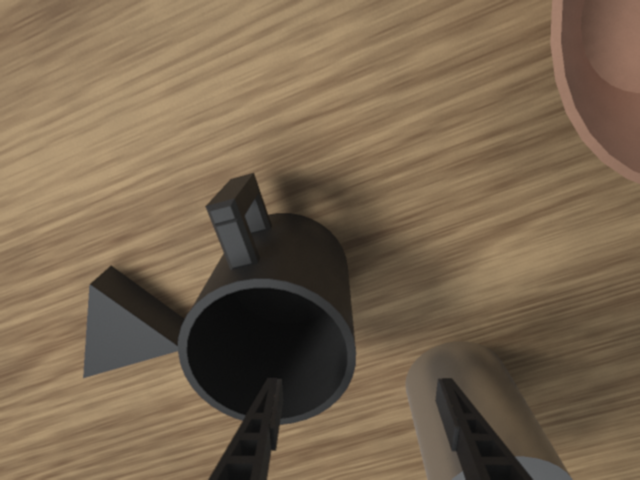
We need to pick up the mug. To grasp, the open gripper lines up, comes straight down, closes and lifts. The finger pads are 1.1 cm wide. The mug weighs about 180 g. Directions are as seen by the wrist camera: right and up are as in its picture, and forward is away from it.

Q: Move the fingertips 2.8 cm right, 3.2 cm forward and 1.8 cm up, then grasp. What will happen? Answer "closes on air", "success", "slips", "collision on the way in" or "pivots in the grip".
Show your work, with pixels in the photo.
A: Open fingertips: (350, 324) and (477, 324)
Their height above the table: 5.5 cm
Way in: a finger hits the mug at (352, 345).
Answer: collision on the way in

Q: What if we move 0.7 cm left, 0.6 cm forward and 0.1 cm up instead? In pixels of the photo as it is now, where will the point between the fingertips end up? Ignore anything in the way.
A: (339, 381)

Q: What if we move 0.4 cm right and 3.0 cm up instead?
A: (370, 308)
